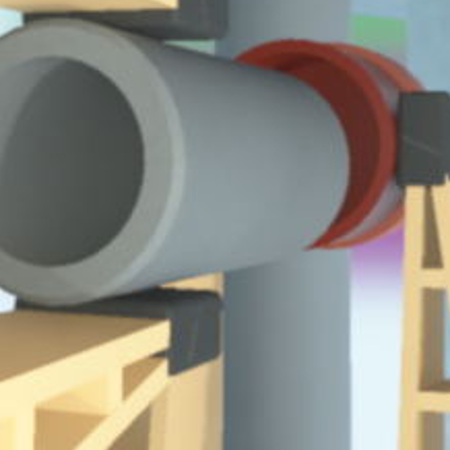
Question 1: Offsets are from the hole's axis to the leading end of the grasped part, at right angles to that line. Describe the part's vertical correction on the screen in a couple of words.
Move it up
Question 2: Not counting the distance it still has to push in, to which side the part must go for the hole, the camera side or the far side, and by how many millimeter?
To the camera side, 2 mm.
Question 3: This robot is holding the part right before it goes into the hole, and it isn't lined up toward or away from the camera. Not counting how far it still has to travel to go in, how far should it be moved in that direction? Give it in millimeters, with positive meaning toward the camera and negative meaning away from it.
+2 mm
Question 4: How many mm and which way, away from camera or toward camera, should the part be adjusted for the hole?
2 mm toward the camera.
